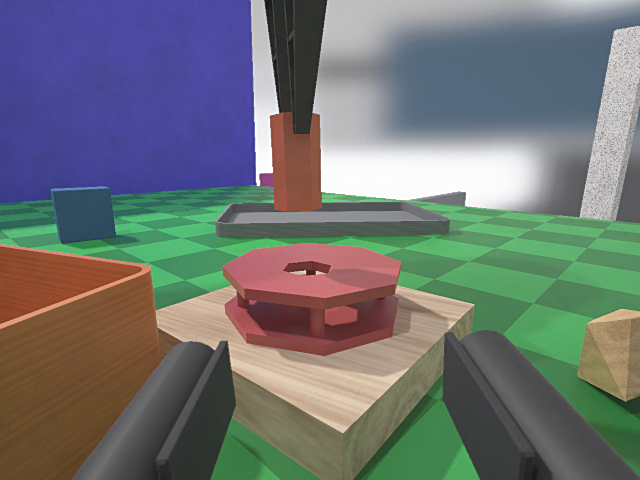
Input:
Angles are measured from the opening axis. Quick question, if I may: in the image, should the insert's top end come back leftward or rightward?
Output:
It should come back 2° rightward.

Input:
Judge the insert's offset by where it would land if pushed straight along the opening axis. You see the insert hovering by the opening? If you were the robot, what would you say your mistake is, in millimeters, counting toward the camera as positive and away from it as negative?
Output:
-3.6 mm

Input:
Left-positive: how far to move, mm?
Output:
-3.6 mm

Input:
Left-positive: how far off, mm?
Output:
3.6 mm
